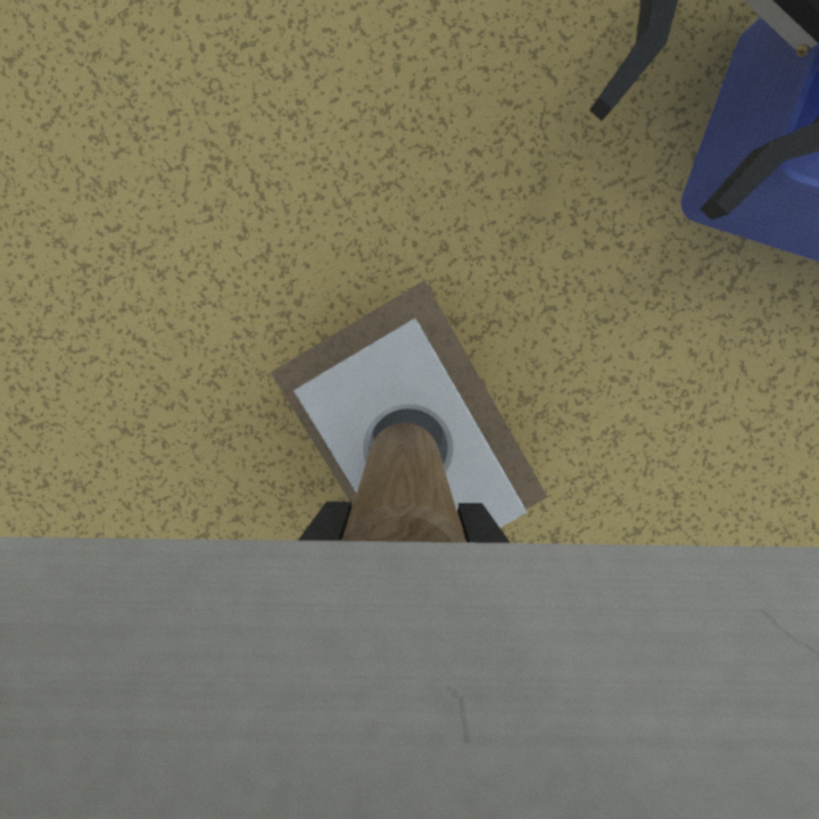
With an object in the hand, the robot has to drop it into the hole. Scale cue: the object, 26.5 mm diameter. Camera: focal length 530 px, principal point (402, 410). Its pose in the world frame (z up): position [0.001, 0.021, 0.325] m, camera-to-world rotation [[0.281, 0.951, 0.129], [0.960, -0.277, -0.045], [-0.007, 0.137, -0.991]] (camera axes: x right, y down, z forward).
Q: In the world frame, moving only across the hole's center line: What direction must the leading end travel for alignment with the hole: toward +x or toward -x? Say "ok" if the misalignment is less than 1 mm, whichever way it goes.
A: -x
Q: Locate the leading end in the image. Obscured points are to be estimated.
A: (404, 456)
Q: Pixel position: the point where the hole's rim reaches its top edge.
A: (408, 409)
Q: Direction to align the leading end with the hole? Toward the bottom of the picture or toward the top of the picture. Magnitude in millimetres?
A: Up, 3 mm
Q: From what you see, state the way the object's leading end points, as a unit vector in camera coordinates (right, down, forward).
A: [0.00, -0.14, 0.99]
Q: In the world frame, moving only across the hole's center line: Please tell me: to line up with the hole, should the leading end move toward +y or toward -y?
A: +y
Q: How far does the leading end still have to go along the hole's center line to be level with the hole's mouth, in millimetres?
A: Unclear from nearly end-on: about 0 to 16 mm. A side view would settle it.
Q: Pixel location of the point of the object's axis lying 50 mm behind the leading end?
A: (404, 495)
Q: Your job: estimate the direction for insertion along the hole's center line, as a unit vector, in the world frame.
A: [0.00, 0.00, -1.00]
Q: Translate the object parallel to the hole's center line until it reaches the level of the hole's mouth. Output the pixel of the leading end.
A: (404, 455)
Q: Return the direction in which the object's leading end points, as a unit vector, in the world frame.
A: [0.00, 0.00, -1.00]
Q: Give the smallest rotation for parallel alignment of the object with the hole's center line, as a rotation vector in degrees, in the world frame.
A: [0, 0, 0]
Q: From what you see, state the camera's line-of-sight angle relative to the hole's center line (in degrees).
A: 12 deg
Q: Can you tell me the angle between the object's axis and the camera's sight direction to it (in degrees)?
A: 13 deg
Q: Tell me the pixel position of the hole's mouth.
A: (408, 448)
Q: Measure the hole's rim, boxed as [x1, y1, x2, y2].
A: [368, 409, 447, 487]
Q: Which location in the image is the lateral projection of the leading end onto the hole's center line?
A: (408, 450)
